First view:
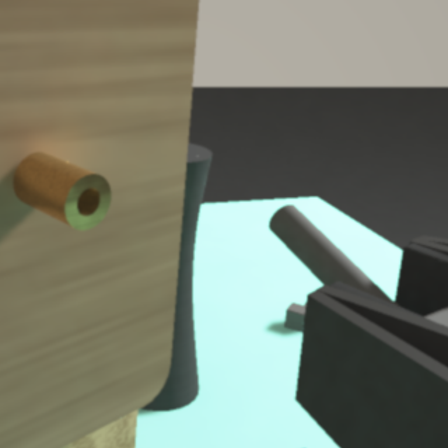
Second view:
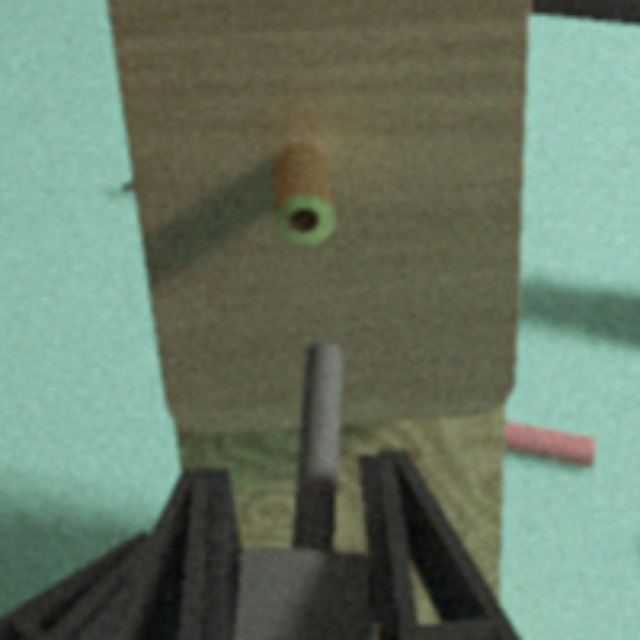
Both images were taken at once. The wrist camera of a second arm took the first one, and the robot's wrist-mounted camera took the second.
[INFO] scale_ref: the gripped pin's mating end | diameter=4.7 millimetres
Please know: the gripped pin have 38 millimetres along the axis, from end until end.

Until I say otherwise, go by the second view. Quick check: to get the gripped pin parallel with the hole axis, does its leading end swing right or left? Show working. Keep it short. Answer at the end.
Leading end at (324, 350)
20 mm back along its center line: (314, 523)
If it were straight, that would be at (335, 488)
The difference has a component of 24.4 px left
At about 9.16 px/mm, that's 24.4 / 9.16 = 2.7 mm
Its tail end leans asin(2.7 / 20) = 8° that way, so its leading end points right
=> left

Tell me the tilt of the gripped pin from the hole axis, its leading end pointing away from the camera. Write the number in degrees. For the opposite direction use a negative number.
-20

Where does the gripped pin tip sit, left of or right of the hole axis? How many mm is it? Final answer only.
1.5 mm right

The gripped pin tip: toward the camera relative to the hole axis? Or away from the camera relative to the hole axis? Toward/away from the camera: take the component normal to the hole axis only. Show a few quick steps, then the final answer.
The second view: leading end at (324, 350), hole at (304, 220)
The first view: leading end at (281, 216), hole at (88, 202)
Let g be the gap along the axis, d the offset away from the second view's camera, and s the offset to the right in the second view
s ≈ 1.5 mm
In the second view it looks 16.0 mm out along the axis: 0.6 g + 0.8 d - 0.01 s = 16.0
In the first view it looks -8.9 mm across the axis (down is positive): 0.87 d - 0.5 s = -8.9
Solving: g = 39.2 mm, d = -9.4 mm
=> toward

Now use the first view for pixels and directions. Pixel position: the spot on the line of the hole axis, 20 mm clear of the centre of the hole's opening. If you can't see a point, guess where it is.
(169, 238)

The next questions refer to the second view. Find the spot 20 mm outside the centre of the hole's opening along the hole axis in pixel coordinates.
(310, 303)

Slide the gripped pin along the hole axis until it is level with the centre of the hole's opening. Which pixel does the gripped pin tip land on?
(309, 172)

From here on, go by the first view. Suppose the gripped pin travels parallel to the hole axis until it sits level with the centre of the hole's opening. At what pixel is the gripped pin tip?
(97, 148)

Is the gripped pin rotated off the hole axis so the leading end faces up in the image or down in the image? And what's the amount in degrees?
21° up
